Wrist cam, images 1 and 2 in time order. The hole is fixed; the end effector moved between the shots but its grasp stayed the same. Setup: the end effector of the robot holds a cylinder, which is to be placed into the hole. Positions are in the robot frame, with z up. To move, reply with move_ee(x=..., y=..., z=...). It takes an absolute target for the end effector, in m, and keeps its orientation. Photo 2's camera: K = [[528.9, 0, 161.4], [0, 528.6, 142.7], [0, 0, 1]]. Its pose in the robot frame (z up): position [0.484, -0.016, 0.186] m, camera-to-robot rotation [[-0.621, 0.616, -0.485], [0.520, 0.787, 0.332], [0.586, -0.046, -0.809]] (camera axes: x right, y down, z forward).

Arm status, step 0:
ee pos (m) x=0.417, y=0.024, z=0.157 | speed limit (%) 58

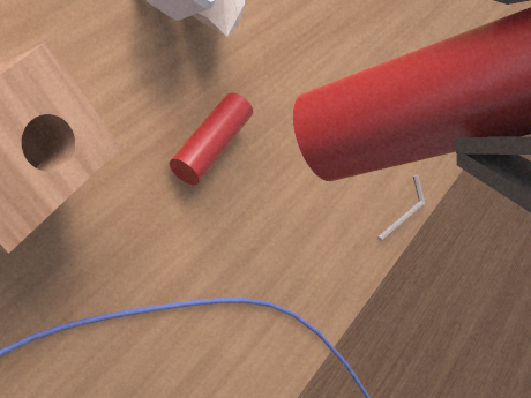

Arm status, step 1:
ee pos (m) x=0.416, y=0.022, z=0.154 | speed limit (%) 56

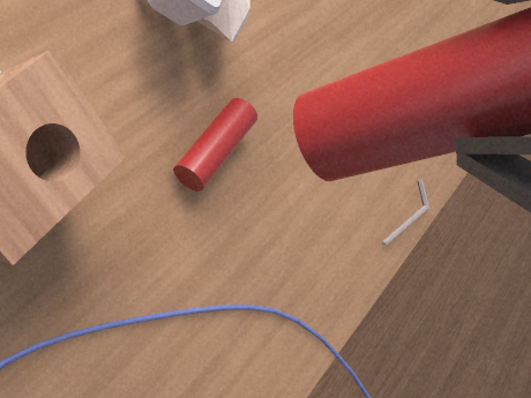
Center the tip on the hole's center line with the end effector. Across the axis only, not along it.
move_ee(x=0.426, y=0.014, z=0.154)
